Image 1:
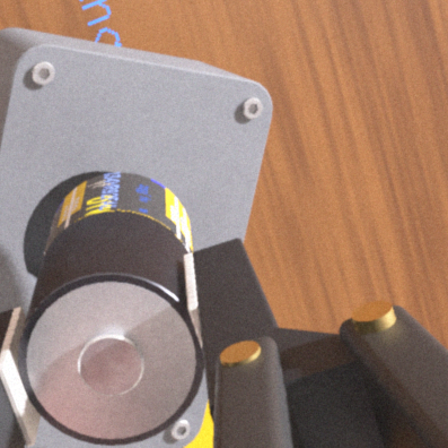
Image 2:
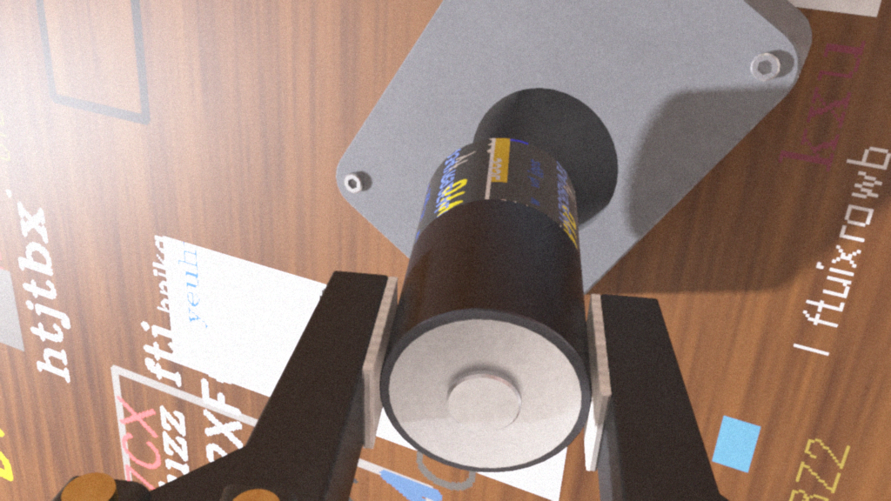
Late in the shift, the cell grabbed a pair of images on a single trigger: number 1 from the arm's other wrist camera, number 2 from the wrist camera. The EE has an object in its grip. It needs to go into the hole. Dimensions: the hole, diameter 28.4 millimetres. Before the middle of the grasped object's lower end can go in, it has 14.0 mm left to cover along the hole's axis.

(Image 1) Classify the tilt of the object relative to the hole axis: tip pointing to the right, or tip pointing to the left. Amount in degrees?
21 degrees right
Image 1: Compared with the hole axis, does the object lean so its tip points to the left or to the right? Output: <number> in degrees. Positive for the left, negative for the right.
-21
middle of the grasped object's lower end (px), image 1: [121, 240]
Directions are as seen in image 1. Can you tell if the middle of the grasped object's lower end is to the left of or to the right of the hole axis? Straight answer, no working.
right
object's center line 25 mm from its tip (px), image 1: [116, 292]
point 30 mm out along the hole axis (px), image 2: [477, 219]
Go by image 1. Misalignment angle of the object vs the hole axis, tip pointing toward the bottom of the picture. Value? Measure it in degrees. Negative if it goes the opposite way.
-1
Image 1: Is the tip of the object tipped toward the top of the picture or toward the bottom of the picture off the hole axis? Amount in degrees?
1 degree up
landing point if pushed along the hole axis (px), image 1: [97, 218]
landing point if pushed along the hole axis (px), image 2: [528, 182]
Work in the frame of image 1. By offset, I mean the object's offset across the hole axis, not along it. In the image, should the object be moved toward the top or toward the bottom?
Bottom
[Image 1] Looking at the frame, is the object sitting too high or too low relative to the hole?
Too high
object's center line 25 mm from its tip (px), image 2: [493, 285]
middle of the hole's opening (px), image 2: [542, 164]
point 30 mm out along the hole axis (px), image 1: [148, 293]
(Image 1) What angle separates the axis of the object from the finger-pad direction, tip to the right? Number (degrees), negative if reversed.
0
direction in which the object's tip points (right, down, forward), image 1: [-0.01, -0.23, 0.97]
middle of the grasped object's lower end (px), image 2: [500, 206]
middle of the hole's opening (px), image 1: [93, 241]
